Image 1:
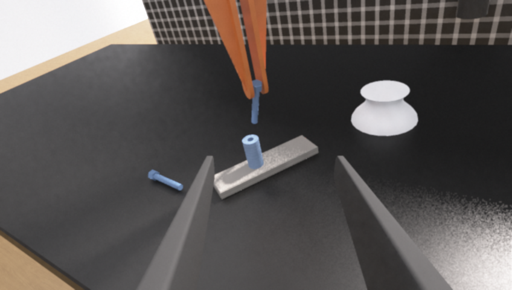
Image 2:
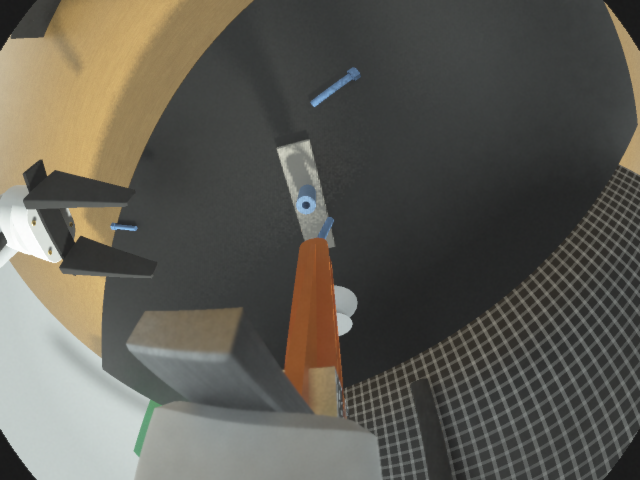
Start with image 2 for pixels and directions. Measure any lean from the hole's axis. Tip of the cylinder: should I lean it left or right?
Left.

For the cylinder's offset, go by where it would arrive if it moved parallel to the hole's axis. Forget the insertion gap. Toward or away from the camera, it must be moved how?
Toward the camera

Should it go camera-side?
Yes.

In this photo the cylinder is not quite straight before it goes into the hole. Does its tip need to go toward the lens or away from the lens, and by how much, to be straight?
Away from the lens, 9°

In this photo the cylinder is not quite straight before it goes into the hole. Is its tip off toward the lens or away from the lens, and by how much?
Toward the lens, 9°

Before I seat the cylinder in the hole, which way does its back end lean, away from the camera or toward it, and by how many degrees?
Away from the camera, by 9 degrees.

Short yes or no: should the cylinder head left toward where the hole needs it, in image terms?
Yes

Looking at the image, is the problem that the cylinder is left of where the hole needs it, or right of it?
It's right of it.
